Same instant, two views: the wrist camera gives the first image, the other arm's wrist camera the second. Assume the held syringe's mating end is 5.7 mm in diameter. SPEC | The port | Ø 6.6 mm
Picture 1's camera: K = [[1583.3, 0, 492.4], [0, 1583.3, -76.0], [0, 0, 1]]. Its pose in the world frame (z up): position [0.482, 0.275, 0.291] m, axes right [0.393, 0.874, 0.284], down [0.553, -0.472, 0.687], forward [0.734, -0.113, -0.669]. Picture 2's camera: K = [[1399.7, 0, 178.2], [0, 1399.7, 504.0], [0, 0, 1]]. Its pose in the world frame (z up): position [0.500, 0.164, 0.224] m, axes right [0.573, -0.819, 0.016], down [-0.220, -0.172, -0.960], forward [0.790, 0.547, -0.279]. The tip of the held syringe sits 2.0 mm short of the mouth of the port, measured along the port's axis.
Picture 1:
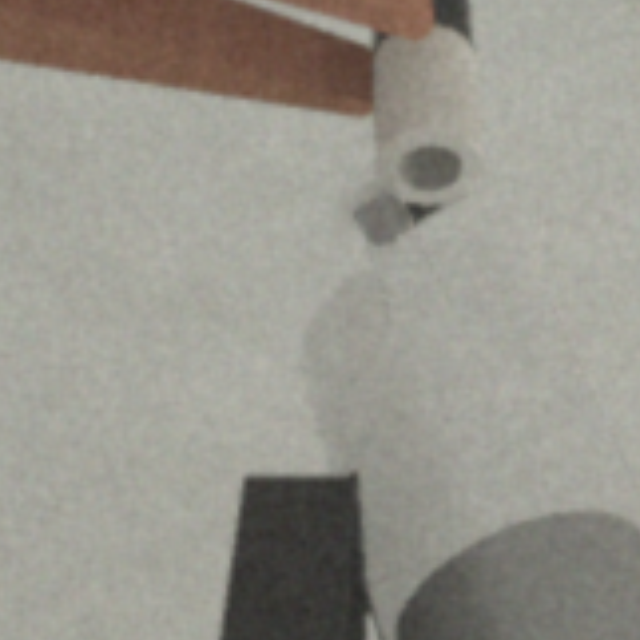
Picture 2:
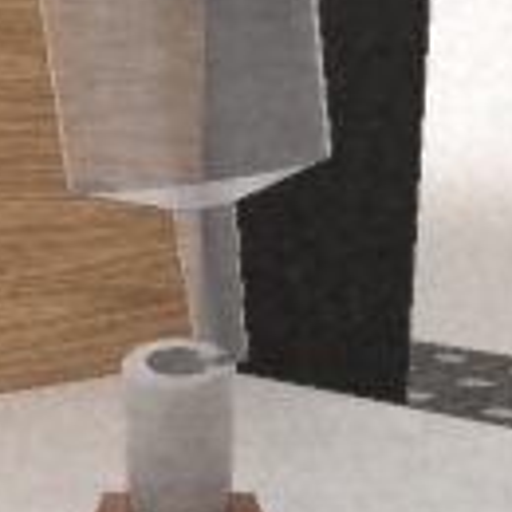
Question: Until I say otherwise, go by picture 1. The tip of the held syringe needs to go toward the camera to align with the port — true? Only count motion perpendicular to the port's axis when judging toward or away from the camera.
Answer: Yes
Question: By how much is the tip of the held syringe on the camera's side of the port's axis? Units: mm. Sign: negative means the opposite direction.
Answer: -1.7
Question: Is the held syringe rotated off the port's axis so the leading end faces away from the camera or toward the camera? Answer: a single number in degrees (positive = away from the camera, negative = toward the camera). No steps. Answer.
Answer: 1
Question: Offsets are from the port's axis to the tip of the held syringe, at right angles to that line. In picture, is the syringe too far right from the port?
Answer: No
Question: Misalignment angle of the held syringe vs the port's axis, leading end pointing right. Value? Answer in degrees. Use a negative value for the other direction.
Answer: -14
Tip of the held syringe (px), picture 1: (376, 197)
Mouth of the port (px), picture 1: (430, 168)
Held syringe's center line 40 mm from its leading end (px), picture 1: (506, 546)
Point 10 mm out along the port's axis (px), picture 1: (435, 245)
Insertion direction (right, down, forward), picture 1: [-0.07, -0.61, 0.79]
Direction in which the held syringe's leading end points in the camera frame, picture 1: [-0.32, -0.57, 0.76]
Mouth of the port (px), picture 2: (178, 361)
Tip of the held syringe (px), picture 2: (222, 360)
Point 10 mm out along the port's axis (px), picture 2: (178, 262)
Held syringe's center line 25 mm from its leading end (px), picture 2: (188, 82)
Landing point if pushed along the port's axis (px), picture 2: (222, 379)
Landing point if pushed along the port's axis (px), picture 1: (376, 183)
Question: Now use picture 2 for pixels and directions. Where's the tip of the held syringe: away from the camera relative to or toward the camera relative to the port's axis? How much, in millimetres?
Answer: Toward, 3.9 mm
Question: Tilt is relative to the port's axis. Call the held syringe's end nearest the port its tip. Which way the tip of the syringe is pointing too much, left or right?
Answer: It points too much to the right.
